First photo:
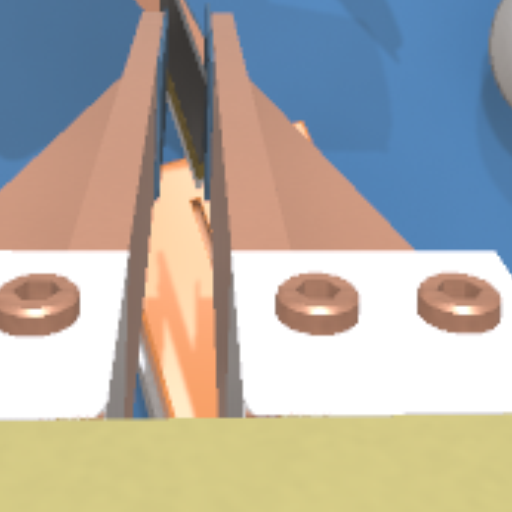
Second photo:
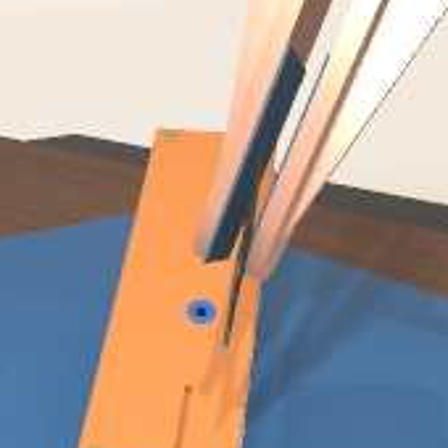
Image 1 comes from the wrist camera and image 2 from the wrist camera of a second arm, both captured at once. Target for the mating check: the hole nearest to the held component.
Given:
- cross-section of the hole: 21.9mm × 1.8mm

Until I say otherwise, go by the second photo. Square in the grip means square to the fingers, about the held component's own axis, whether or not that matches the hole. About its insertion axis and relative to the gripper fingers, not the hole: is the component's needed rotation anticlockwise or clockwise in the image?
clockwise

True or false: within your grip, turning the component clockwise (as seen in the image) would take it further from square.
False

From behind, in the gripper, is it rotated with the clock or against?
against

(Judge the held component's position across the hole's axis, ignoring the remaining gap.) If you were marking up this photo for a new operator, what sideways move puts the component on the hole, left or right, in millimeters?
Left, 7.0 mm

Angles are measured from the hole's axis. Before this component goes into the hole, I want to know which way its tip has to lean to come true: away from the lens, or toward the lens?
Away from the lens

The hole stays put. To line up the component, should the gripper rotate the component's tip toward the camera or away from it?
Rotate the tip 2° away from the camera.
